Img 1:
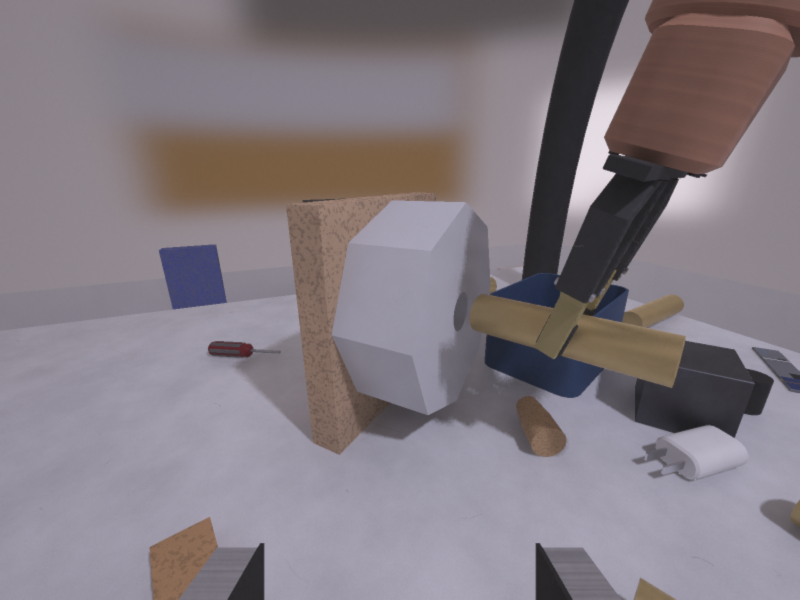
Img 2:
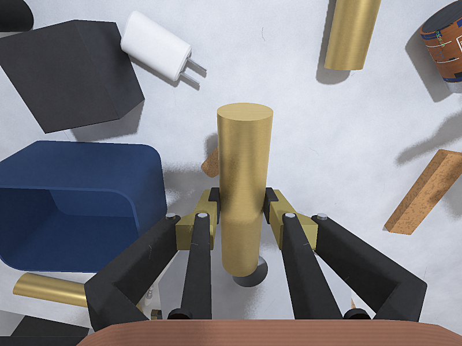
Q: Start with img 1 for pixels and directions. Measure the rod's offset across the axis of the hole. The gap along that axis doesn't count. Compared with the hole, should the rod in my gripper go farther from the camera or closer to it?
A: It should go closer to the camera.
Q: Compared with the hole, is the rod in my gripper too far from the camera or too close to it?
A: It's too far from the camera.
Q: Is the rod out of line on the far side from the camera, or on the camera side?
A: On the far side from the camera, 4.7 mm.
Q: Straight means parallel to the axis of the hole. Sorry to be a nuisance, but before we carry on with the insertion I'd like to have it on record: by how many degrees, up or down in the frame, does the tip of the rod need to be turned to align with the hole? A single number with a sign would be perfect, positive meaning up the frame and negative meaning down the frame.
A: -3.8°
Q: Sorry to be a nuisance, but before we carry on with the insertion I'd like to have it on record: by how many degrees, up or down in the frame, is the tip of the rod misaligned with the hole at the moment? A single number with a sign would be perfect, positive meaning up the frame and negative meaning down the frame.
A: +3.8°
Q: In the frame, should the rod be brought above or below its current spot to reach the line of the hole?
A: Below
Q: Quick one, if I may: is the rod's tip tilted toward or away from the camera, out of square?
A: Away
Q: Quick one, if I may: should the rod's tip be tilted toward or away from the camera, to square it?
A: Toward
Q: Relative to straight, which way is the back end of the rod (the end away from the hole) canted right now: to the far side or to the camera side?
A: Camera side
